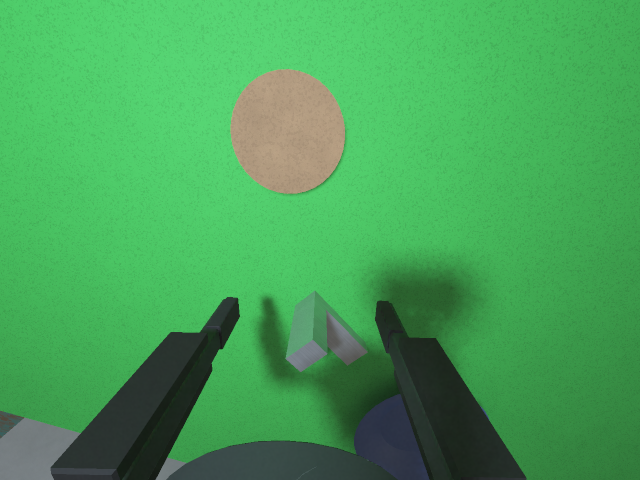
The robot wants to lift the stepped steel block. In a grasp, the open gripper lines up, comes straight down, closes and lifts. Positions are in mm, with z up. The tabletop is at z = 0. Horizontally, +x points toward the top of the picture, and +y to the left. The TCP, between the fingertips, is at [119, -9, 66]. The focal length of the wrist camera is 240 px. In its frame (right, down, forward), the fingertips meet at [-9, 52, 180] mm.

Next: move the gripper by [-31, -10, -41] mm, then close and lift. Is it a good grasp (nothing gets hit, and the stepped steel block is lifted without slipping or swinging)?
Yes

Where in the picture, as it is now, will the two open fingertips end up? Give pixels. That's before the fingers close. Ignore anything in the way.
[267, 311] and [374, 313]

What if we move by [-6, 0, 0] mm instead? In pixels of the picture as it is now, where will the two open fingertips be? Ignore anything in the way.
[240, 314] and [375, 317]

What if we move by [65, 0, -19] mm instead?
[238, 216] and [376, 219]
